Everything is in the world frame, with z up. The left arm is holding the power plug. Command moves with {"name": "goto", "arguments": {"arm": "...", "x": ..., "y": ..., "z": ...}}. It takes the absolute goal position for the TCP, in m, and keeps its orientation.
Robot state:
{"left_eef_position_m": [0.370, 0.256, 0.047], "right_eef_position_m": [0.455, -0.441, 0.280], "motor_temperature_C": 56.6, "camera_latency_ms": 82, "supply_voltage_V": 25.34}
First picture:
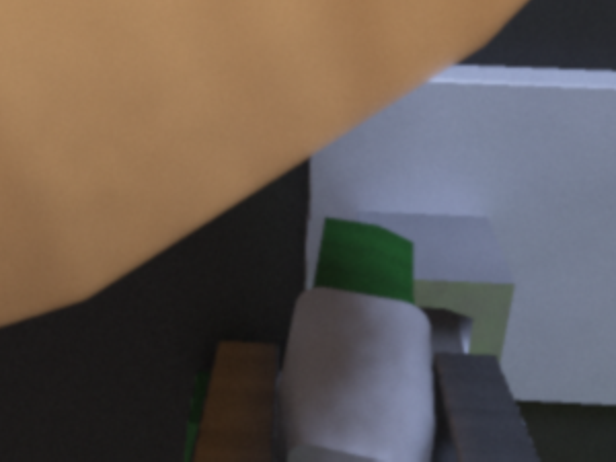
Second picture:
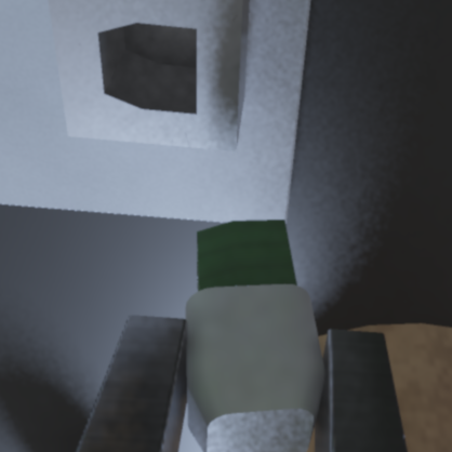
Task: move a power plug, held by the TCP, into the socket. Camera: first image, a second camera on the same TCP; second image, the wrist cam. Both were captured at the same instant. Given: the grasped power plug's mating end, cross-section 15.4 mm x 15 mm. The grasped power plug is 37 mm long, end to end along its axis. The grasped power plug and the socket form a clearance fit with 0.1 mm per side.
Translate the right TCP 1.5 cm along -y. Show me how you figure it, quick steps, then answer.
Now at [0.455, -0.441, 0.280]
Move by [0.000, -0.015, 0.000]
x: 0.455 + 0.000 = 0.455
y: -0.441 - 0.015 = -0.456
z: 0.280 + 0.000 = 0.280
So: {"name": "goto", "arguments": {"arm": "right", "x": 0.455, "y": -0.456, "z": 0.280}}
